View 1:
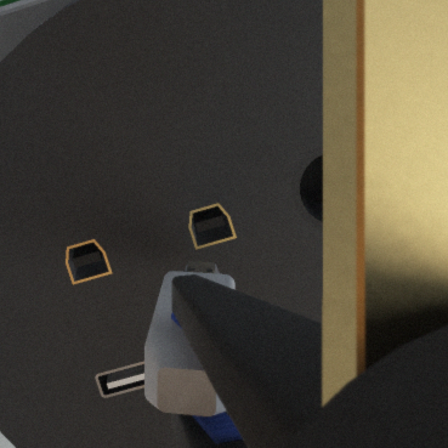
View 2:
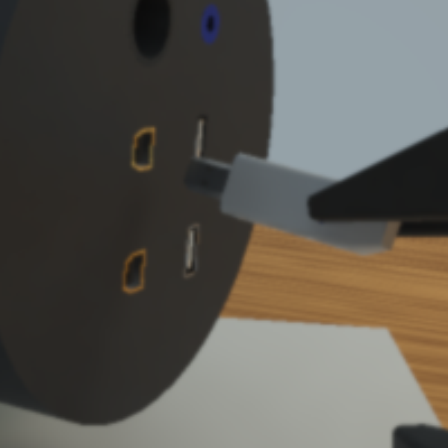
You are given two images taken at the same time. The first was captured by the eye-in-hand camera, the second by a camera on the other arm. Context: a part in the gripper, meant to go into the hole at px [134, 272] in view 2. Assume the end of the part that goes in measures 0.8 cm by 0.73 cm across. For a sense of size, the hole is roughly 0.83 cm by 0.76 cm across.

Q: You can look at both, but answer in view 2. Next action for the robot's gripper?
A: Tilt the part's back end 6° toward the top of the picture and 6° to the far side, pivoting on its tip. Turn it 18° counterclockwise, as seen from its back end. Shift the part 25.2 mm toward the bottom of the picture and 0.7 mm to the near side. Then guide it straight in.
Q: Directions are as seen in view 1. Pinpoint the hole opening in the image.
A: [86, 261]
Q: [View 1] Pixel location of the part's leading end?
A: [201, 278]
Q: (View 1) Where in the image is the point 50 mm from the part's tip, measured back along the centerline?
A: [186, 388]
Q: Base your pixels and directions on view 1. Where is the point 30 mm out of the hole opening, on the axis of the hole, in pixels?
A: [73, 326]
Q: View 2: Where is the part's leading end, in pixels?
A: [194, 173]
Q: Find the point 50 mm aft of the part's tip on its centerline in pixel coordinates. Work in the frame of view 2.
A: [387, 228]
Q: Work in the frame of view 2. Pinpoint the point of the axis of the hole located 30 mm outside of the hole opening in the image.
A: [250, 296]
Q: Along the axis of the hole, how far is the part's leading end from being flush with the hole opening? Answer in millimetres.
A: 10.3 mm
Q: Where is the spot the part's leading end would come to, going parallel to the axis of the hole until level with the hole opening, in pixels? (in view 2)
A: [155, 167]
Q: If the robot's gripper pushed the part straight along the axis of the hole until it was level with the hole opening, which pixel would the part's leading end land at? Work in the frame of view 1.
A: [198, 259]
